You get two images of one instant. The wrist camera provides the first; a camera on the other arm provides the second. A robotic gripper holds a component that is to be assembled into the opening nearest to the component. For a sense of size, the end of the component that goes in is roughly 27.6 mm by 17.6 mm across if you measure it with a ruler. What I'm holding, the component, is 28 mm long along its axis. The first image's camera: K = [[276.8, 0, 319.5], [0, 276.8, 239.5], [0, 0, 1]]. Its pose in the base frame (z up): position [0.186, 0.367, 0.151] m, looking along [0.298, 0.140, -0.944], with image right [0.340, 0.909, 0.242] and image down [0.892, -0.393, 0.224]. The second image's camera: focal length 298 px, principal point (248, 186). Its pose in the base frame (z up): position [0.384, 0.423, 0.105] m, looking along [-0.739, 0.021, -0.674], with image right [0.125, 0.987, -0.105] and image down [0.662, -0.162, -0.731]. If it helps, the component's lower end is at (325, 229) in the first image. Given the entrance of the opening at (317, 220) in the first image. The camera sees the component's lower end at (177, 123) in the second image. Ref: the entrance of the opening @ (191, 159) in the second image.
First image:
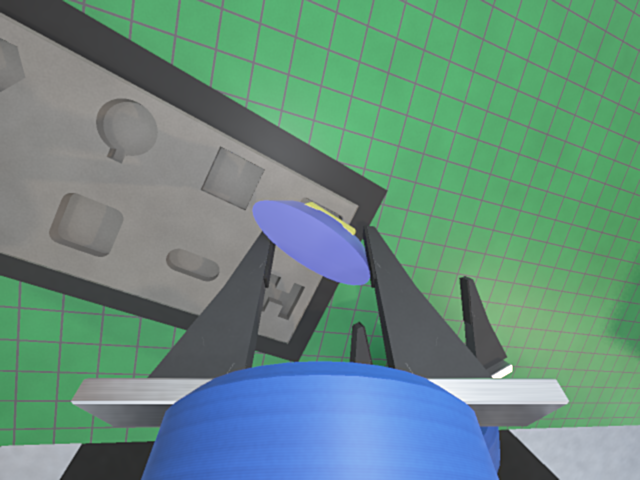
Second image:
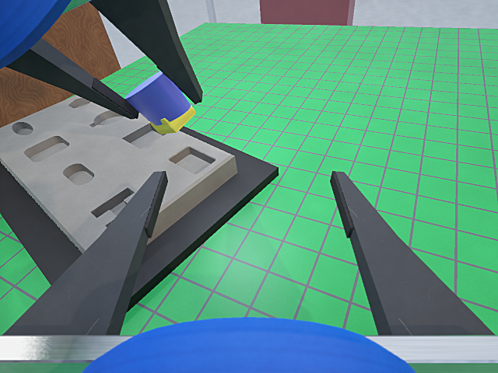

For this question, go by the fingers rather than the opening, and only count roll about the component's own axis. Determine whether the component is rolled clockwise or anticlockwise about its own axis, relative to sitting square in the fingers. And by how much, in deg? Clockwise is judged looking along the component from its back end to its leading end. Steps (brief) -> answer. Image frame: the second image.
Across its leading end, its midline runs from (168, 133) to (187, 114)
Square in the fingers, that would run from (172, 131) to (183, 116)
So it's rolled about 30° clockwise
=> clockwise, 30 degrees

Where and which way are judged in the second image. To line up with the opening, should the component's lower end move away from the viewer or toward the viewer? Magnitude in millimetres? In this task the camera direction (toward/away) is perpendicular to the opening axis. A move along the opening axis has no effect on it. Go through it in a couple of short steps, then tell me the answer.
The second image: leading end at (177, 123), opening at (191, 159)
The first image: leading end at (325, 229), opening at (317, 220)
Let g be the gap along the axis, d the offset away from the second image's camera, and s the offset to the right in the second image
s ≈ -2.0 mm
In the second image it looks 22.1 mm out along the axis: 0.82 g + 0.57 d = 22.1
In the first image it looks 5.6 mm out along the axis: 0.28 g - 0.88 d + 0.38 s = 5.6
Solving: g = 26.2 mm, d = 1.1 mm
=> toward, 1.1 mm

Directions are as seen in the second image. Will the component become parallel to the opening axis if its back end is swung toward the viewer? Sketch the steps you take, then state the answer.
If it were straight, the component would be seen about 62° from end-on
It's seen about 78° from end-on
Its back end leans 78 - 62 = 16° away from the viewer, so its leading end points toward the viewer
=> yes

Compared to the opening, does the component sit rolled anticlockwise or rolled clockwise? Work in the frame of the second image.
clockwise

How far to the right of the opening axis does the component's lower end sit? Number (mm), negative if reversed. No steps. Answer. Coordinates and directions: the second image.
-2.0

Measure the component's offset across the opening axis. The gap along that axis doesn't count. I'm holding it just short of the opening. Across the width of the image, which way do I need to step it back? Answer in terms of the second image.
To the right.
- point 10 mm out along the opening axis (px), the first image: (321, 223)
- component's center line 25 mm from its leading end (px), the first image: (311, 241)
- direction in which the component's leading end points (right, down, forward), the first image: [0.25, -0.24, 0.94]
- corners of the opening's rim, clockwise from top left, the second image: (167, 159), (188, 145), (216, 159), (195, 174)
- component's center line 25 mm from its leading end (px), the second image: (146, 88)
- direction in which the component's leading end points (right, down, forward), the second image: [0.56, 0.67, 0.49]
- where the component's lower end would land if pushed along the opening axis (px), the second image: (188, 159)
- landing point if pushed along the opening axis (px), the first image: (313, 221)

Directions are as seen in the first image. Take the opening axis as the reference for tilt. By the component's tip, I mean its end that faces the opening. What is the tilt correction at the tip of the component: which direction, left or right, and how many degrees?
Left, 29°

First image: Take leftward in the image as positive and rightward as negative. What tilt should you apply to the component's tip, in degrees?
29°
